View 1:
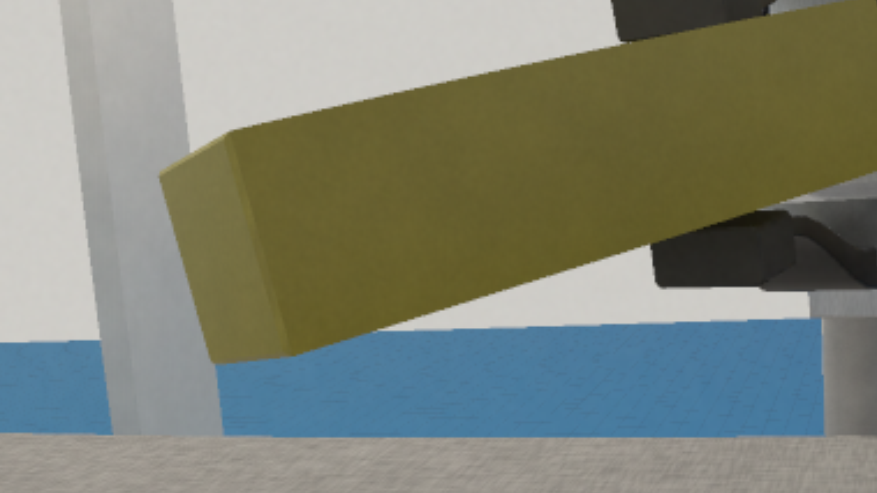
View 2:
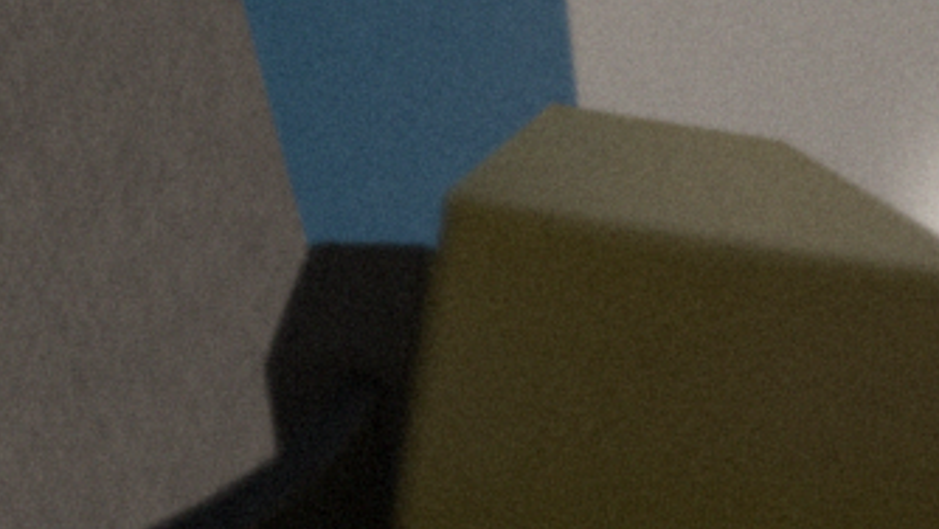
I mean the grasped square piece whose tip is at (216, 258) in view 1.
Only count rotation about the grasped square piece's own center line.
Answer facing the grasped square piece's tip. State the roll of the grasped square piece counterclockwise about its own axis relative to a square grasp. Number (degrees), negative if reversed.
9

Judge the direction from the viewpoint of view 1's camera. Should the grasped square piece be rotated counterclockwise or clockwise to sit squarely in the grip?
clockwise
